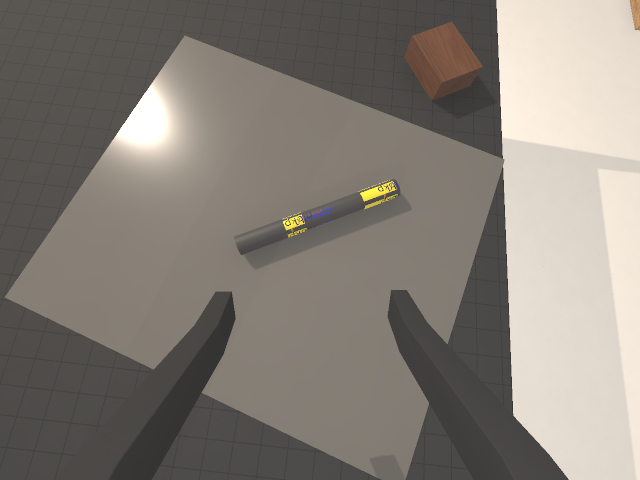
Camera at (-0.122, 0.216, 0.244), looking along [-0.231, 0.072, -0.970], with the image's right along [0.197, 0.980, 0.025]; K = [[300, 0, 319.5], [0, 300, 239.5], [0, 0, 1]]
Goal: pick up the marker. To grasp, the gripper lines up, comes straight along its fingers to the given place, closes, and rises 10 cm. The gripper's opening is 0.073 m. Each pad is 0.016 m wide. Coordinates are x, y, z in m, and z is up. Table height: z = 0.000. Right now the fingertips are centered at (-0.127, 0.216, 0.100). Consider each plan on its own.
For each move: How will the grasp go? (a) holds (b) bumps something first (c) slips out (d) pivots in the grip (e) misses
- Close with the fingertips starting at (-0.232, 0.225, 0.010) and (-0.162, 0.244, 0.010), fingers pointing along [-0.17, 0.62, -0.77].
a
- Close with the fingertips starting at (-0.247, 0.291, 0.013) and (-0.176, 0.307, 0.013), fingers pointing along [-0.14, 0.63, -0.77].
a
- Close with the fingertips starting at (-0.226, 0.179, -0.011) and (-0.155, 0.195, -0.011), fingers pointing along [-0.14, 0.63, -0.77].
b
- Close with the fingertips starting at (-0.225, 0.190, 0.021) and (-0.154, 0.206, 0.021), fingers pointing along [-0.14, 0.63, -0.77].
c
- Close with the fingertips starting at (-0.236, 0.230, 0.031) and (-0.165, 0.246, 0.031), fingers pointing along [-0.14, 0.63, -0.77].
e
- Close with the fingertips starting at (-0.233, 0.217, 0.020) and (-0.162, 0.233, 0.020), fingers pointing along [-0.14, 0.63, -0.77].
c
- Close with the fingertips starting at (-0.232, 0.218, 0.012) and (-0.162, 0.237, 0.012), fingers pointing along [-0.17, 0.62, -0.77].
a
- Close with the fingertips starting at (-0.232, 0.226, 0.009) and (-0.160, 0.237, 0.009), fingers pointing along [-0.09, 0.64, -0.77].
a
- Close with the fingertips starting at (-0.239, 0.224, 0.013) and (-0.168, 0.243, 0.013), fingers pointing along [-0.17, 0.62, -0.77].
a
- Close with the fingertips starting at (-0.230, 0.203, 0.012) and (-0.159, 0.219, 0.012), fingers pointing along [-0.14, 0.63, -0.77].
a
